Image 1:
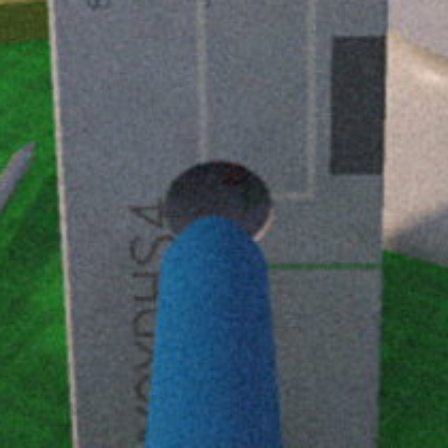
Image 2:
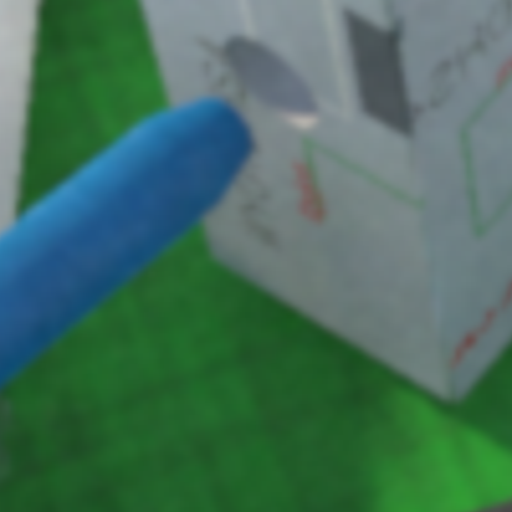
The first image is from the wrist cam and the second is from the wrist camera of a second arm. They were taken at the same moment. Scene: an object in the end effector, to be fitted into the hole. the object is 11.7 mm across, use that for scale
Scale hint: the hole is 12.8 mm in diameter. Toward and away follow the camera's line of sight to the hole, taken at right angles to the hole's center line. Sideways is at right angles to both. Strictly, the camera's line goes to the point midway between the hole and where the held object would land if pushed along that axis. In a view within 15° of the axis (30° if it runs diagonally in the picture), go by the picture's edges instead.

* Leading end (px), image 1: (213, 250)
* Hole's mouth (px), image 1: (218, 208)
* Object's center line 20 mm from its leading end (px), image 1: (214, 326)
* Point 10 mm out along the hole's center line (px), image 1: (218, 259)
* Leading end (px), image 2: (224, 128)
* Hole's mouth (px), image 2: (271, 80)
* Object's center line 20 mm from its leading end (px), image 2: (99, 229)
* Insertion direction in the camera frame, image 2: [0.57, -0.70, 0.43]
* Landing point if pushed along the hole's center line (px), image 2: (268, 81)
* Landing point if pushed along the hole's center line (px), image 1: (214, 211)
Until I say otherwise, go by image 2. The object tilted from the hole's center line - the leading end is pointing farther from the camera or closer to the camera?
Farther
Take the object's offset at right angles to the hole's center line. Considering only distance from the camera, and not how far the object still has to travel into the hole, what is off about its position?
It is too far from the camera
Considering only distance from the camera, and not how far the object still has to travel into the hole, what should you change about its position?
Move it closer to the camera
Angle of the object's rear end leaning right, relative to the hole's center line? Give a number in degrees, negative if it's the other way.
-6
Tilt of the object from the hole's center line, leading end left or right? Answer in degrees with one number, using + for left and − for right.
-6
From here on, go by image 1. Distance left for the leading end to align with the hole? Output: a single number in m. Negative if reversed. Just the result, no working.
0.000
